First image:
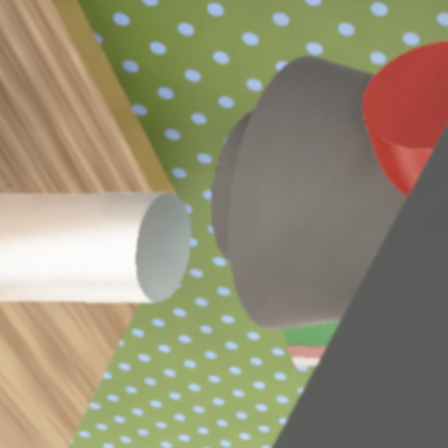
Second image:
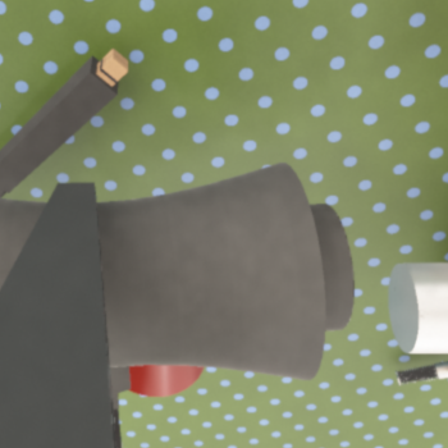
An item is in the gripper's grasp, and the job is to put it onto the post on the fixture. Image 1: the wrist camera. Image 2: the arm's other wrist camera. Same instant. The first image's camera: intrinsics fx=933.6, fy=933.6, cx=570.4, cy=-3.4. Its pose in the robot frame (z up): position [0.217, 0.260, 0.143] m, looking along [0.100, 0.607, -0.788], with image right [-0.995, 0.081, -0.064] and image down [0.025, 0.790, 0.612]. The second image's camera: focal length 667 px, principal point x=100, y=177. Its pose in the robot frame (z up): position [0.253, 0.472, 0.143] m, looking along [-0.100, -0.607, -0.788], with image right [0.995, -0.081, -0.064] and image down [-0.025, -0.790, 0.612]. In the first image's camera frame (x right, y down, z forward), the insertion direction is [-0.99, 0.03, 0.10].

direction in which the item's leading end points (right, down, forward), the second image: [1.00, -0.08, -0.02]
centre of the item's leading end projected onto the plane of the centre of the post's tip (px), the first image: x=191, y=185
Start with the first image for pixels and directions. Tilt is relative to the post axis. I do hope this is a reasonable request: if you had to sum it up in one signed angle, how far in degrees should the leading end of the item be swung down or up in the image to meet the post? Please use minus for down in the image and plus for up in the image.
-5°
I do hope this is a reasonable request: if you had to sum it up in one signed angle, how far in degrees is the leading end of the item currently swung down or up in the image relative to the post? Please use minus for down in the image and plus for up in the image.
+5°
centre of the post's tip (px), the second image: x=402, y=307
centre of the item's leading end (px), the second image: x=331, y=265
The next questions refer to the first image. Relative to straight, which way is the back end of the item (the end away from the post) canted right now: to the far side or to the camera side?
Camera side
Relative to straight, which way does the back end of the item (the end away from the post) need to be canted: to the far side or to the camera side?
Far side
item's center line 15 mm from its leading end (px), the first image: x=338, y=192
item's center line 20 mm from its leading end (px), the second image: x=232, y=273
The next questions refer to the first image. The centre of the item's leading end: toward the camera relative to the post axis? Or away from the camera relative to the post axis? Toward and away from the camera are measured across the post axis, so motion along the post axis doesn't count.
away
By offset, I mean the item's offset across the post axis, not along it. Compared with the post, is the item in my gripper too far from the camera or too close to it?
It's too far from the camera.
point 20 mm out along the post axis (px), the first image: x=288, y=246
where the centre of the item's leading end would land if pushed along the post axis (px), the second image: x=385, y=265
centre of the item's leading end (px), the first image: x=252, y=185
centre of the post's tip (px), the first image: x=164, y=246
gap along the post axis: 10.4 mm
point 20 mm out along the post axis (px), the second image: x=292, y=308
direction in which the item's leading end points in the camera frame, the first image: [-0.98, -0.04, 0.17]
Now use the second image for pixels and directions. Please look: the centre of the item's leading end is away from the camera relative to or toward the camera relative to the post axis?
away
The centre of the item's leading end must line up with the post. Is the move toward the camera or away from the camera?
toward
